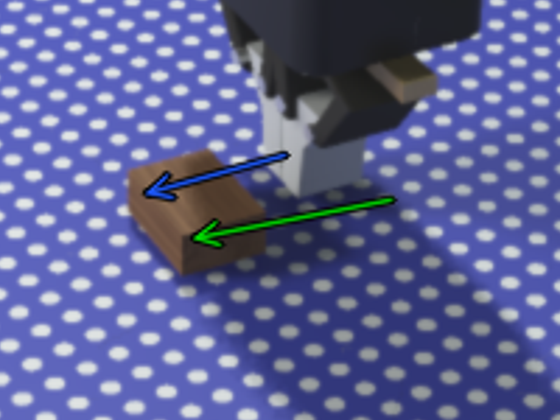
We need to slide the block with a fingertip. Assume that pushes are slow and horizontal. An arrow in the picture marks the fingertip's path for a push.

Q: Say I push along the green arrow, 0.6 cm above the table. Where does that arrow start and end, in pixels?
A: From [391, 199] to [196, 238]

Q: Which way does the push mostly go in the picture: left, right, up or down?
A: left

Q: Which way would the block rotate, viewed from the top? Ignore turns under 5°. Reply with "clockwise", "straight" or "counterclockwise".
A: clockwise
